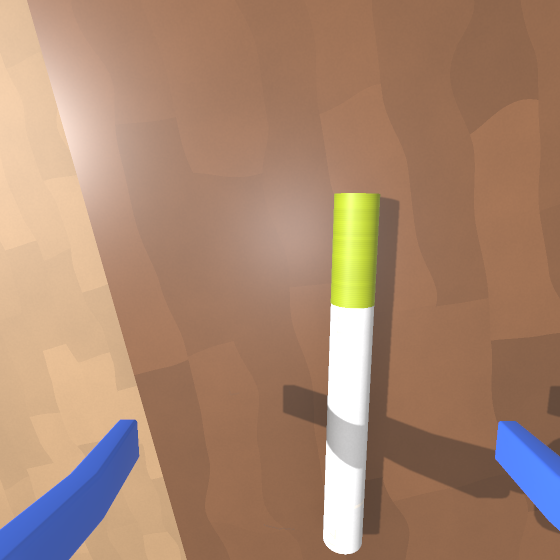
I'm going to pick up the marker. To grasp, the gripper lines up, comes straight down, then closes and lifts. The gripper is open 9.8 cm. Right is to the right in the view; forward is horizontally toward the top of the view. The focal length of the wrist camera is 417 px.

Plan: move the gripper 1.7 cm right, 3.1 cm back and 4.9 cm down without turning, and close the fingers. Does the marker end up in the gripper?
Yes

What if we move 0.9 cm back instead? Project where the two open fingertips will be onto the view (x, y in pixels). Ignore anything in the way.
[140, 467] and [493, 468]
